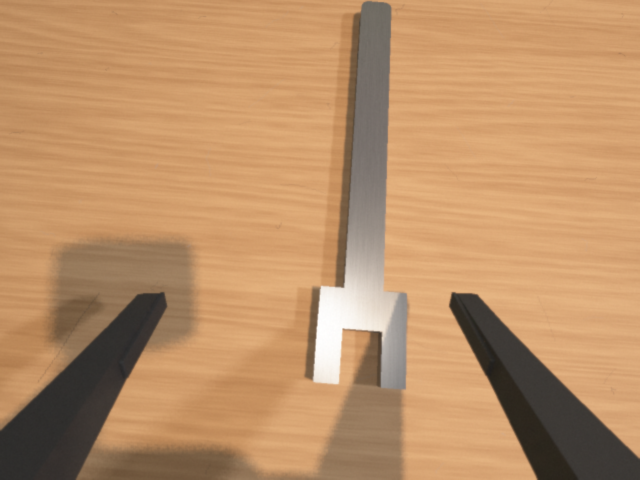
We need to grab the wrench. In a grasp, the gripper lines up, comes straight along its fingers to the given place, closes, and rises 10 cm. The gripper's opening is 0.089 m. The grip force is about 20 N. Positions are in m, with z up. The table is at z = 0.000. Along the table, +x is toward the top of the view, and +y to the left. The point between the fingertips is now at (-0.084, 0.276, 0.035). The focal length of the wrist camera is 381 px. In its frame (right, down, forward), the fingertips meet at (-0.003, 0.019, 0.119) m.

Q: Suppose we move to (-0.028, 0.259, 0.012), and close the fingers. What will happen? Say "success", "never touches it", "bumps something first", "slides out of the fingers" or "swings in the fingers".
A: never touches it

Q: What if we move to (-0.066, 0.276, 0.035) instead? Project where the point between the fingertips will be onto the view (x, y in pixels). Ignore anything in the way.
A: (309, 245)
